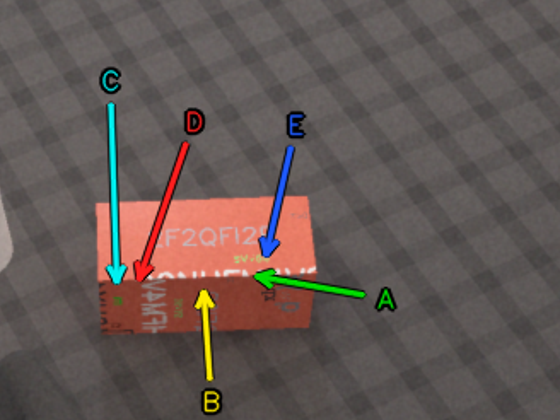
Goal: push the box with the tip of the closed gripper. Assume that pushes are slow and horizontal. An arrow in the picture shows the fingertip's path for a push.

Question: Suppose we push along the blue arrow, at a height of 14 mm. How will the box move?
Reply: It slides, and turns clockwise by about 25° (seen from above).
